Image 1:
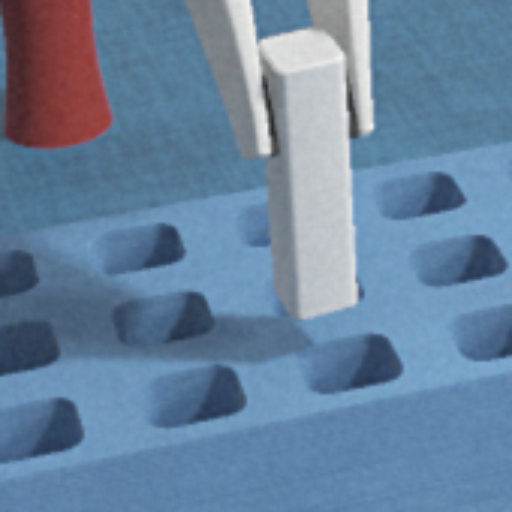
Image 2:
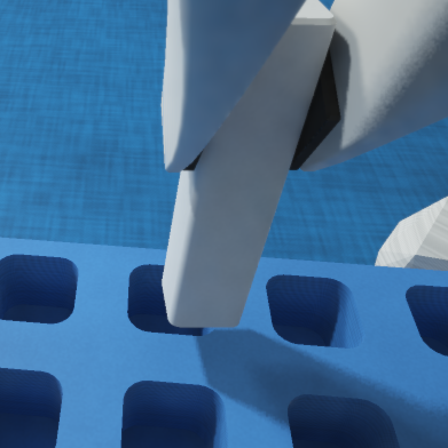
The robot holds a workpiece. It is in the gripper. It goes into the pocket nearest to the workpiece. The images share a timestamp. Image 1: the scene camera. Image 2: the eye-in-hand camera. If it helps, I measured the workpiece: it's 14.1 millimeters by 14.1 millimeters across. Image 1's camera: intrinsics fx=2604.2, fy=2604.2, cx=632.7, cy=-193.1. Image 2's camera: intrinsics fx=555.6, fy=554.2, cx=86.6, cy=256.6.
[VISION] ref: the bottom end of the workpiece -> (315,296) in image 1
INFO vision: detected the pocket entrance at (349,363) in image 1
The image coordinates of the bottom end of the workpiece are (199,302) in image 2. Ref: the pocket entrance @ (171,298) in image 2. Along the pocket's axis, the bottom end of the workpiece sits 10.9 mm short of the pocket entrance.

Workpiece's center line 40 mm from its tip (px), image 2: (242,124)
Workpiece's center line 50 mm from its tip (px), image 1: (302,84)
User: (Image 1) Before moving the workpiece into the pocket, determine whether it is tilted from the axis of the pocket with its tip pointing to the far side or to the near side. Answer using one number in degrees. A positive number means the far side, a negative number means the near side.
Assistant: 5
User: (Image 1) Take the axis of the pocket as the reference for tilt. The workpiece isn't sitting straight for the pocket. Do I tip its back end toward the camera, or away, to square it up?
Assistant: Away
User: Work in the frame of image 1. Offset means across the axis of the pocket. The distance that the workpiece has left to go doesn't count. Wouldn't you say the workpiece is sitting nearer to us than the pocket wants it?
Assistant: No
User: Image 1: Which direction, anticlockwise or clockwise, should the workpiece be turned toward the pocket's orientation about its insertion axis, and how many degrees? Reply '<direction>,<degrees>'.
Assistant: clockwise,6
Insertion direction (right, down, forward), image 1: [0.03, 0.94, 0.33]
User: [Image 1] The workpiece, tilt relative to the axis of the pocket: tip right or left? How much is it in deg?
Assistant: Left, 1°
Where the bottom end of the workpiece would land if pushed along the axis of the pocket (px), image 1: (319,343)
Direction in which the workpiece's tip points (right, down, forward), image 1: [0.00, 0.91, 0.42]
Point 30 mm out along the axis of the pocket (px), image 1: (339,231)
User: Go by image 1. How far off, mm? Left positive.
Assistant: 5.8 mm
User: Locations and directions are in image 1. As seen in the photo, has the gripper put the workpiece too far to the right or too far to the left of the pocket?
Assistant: It has put it too far to the left.
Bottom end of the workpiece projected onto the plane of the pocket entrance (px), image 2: (190,334)
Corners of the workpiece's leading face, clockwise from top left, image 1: (275,288), (334,272), (356,305), (296,322)
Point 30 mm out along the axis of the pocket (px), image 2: (192,199)
